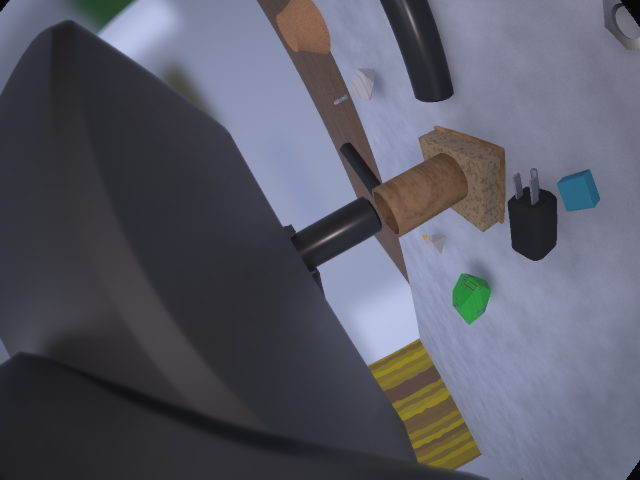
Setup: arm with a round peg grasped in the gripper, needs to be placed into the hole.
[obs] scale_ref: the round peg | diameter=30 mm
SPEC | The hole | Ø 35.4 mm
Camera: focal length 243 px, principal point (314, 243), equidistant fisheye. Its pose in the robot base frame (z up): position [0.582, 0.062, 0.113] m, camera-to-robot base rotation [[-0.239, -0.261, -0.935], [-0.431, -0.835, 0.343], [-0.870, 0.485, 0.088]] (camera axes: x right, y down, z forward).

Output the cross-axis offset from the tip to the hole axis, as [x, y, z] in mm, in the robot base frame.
[2.3, -6.1, 0.0]

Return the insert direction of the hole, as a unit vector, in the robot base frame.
[0.00, 0.00, -1.00]

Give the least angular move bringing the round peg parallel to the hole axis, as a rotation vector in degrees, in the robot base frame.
[0, 0, 0]

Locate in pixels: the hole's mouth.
(386, 213)

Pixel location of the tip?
(373, 212)

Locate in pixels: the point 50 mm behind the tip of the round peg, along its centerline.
(315, 245)

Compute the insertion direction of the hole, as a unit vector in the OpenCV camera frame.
[0.87, -0.48, -0.09]

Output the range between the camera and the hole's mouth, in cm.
18.2 cm

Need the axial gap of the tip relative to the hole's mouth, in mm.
7.5 mm

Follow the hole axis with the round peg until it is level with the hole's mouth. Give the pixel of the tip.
(381, 207)

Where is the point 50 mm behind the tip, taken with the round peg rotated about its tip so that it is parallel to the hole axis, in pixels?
(315, 245)

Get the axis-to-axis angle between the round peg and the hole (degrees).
0 deg

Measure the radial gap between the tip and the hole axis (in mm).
6.5 mm
